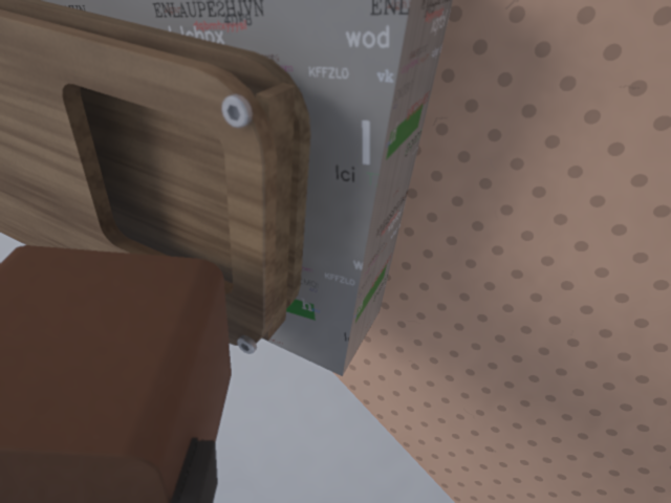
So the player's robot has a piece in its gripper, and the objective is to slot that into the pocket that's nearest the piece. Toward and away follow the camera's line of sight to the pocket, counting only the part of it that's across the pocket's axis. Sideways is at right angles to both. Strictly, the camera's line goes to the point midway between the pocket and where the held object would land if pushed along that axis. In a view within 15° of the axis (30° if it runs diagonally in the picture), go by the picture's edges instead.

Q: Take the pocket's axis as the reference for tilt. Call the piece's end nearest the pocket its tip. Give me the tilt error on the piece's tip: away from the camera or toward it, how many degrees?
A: Away from the camera, 19°

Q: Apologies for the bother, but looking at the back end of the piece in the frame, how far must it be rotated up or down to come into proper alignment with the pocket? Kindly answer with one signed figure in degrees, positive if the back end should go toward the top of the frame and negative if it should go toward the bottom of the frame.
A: +18°

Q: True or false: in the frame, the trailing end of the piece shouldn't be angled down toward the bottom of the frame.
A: True

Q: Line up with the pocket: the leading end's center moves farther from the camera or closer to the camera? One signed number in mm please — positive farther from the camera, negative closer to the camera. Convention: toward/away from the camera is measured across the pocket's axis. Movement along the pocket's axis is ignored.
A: -14

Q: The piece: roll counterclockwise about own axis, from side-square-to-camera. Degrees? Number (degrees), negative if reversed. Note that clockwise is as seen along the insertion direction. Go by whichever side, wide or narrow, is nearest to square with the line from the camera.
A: +27

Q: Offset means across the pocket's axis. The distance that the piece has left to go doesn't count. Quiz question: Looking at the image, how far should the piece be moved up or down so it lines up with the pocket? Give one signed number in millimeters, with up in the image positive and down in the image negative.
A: +23 mm

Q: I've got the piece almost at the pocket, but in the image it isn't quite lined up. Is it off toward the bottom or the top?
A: bottom

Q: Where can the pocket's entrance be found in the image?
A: [151, 197]

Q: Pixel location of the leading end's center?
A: [135, 323]

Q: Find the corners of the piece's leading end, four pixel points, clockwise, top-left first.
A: [4, 242], [222, 259], [232, 382], [67, 372]

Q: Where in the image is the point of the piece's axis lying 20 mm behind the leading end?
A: [100, 391]

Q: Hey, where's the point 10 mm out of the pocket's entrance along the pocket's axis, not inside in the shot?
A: [119, 215]

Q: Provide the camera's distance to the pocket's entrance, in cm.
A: 11.7 cm

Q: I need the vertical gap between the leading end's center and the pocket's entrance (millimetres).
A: 18

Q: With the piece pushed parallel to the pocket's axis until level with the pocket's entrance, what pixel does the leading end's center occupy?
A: [184, 283]

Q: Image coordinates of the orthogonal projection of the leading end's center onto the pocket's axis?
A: [91, 231]
